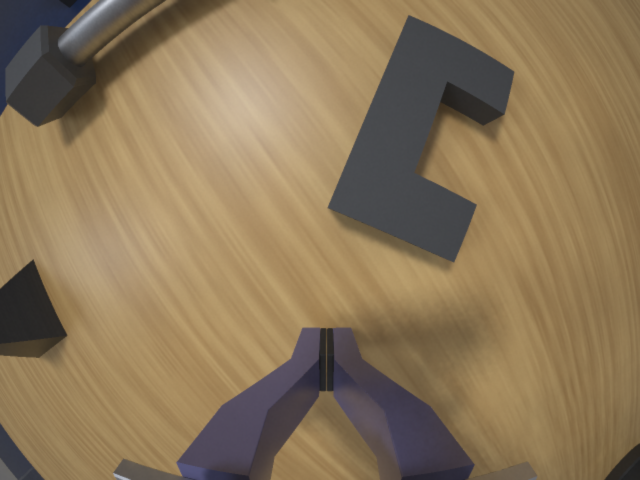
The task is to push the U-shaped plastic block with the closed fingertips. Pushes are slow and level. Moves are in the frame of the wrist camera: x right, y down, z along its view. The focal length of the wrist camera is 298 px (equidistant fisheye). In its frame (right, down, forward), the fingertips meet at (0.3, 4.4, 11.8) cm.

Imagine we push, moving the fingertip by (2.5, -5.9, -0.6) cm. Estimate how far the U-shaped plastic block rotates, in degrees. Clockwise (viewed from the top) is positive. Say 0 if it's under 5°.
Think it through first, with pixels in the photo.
The push goes from (326, 345) to (391, 200).
In the photo, it goes mostly up.
The center of mass is at (420, 128).
The push's line passes through the center of mass.
Pushing up, through the center of mass, slides it with almost no turn.
Answer: 0
